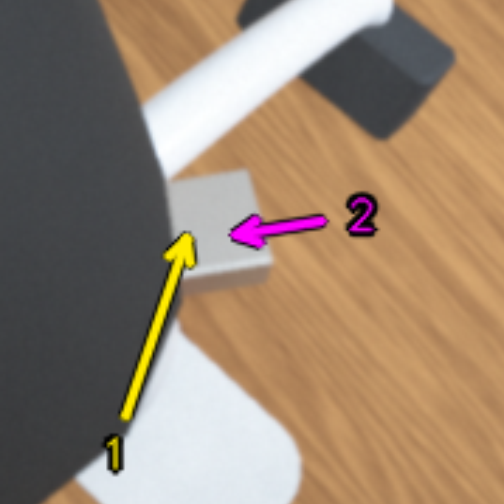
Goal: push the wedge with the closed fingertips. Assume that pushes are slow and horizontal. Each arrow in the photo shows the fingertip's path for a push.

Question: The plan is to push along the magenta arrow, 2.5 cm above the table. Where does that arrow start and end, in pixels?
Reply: From [322, 221] to [235, 234]

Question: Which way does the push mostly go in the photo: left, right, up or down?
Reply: left

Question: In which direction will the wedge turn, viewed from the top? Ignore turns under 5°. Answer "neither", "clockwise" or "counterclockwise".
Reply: neither
